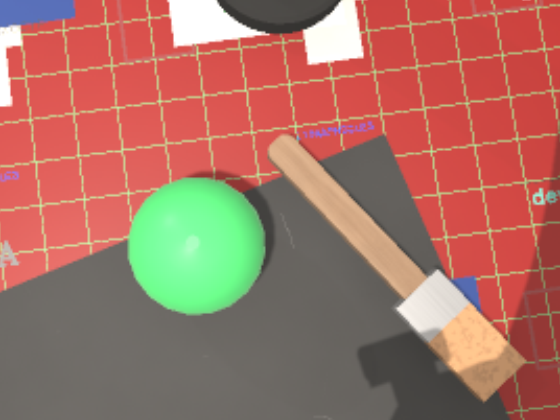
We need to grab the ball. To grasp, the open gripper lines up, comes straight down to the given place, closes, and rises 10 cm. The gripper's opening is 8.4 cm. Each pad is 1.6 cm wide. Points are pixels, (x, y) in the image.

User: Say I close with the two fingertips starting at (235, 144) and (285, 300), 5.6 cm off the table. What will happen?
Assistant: A finger catches its edge, and pushes it aside.
